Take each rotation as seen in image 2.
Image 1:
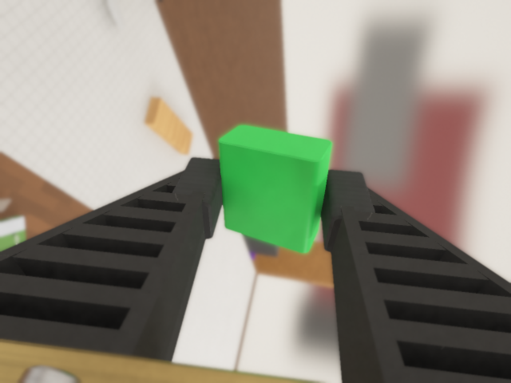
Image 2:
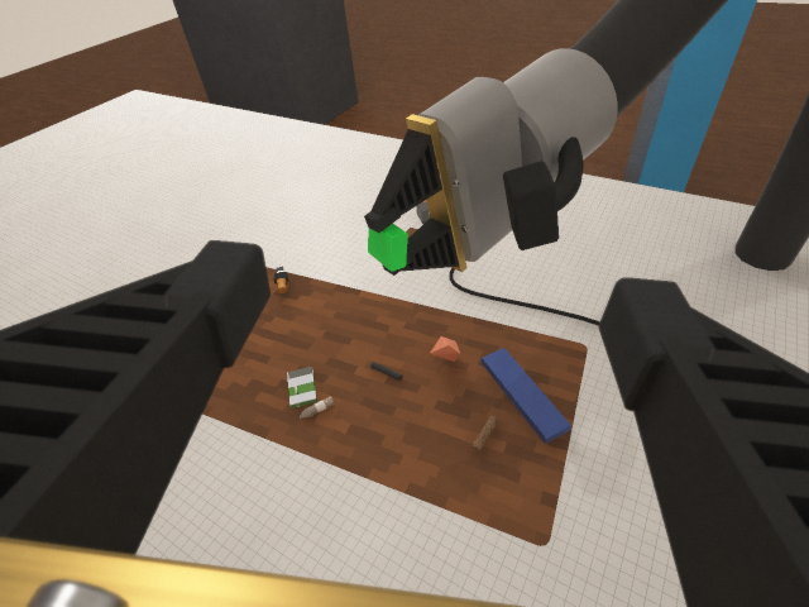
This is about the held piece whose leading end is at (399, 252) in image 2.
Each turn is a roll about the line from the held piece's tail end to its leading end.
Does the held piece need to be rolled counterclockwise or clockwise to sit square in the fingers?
counterclockwise

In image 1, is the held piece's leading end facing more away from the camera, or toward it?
toward
